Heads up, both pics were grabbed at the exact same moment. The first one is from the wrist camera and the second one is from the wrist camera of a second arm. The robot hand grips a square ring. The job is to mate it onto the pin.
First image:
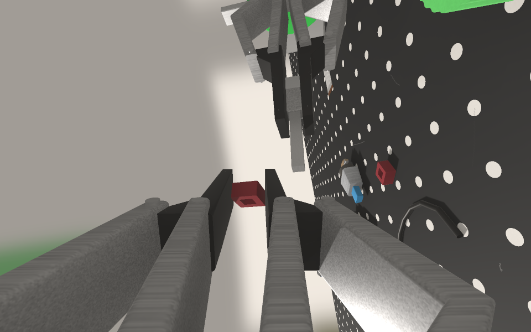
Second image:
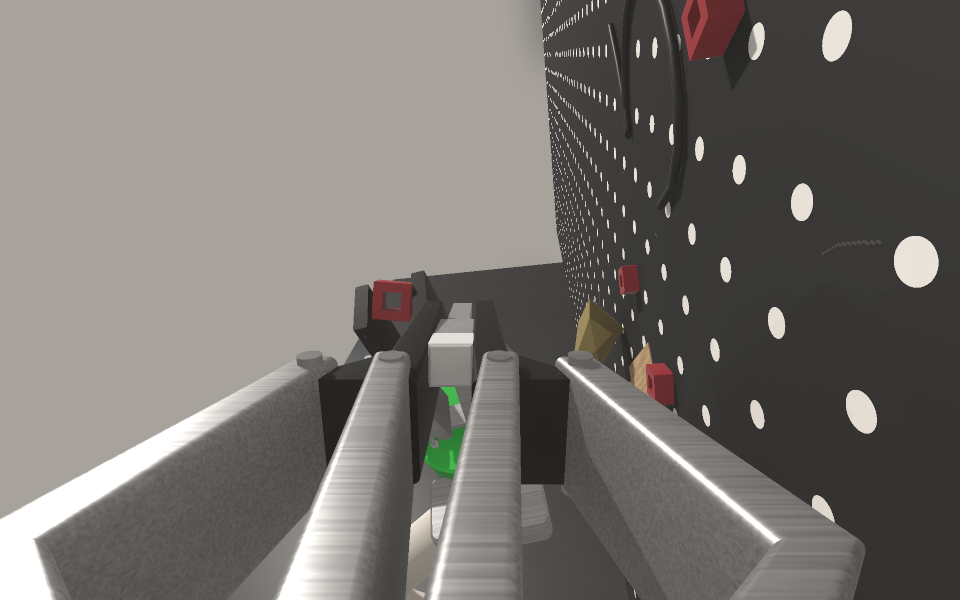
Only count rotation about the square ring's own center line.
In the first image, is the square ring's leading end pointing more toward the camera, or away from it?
Away
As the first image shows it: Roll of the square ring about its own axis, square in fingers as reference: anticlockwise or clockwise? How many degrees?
19° anticlockwise
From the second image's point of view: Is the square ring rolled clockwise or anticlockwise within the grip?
Clockwise
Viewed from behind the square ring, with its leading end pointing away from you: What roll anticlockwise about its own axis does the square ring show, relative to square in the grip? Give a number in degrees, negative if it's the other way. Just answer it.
19
